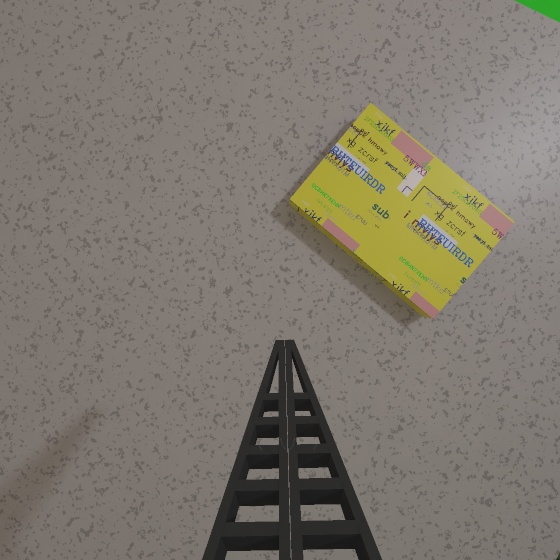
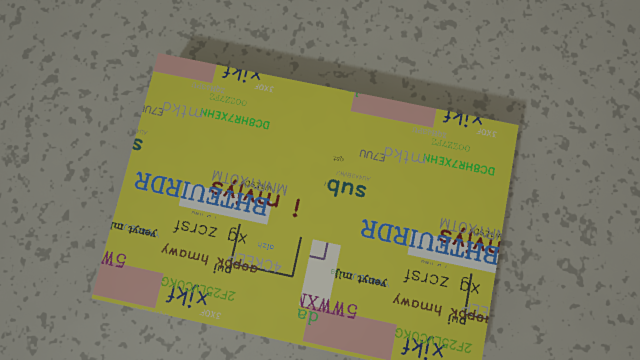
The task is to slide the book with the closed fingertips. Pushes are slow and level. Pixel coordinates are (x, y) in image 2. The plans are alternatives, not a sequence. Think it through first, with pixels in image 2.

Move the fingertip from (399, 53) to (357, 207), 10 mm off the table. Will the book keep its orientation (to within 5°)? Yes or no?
Center of mass: (310, 211)
Looking along the push, its line passes 23 mm left of the center of mass.
Pushing on the left turns it clockwise.
Answer: No

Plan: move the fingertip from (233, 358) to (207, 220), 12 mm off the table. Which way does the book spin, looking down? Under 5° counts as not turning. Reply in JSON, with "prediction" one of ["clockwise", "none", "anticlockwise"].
Center of mass: (310, 211)
Looking along the push, its line passes 53 mm left of the center of mass.
Pushing on the left turns it clockwise.
Answer: {"prediction": "clockwise"}

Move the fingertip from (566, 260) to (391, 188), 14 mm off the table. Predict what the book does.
Center of mass: (310, 211)
Looking along the push, its line passes 27 mm right of the center of mass.
Pushing on the right turns it counterclockwise.
Answer: It slides, and turns counterclockwise by about 10° (seen from above).

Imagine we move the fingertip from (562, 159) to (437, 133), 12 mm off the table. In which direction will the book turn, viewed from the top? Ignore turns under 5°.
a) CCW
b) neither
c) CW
Center of mass: (310, 211)
Looking along the push, its line passes 54 mm right of the center of mass.
Pushing on the right turns it counterclockwise.
Answer: a

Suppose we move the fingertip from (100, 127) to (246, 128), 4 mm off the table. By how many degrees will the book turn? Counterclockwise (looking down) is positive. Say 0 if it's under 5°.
Center of mass: (310, 211)
Looking along the push, its line passes 45 mm left of the center of mass.
Pushing on the left turns it clockwise.
Answer: -15

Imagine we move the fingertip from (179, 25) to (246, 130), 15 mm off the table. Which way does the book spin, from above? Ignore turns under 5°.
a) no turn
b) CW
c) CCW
Center of mass: (310, 211)
Looking along the push, its line passes 5 mm right of the center of mass.
Pushing on the right turns it counterclockwise.
Answer: c
